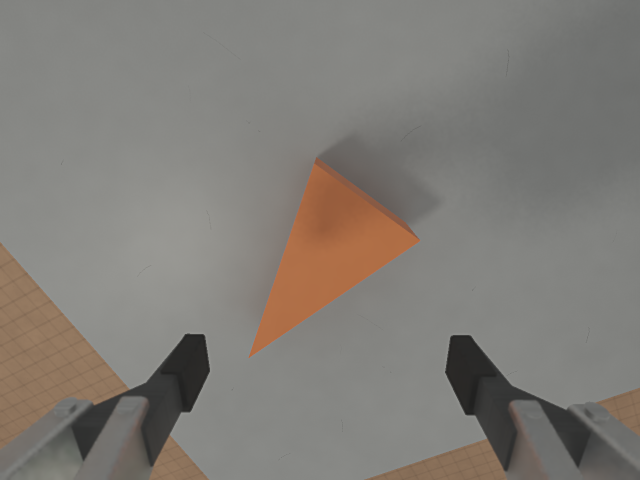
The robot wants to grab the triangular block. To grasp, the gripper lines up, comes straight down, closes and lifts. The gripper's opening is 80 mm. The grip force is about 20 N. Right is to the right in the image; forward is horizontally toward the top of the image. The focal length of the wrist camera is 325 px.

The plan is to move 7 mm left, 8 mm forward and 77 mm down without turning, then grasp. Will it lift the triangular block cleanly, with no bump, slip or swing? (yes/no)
no

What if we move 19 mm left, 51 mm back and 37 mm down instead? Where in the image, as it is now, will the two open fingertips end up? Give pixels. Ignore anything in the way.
[206, 388] and [367, 389]
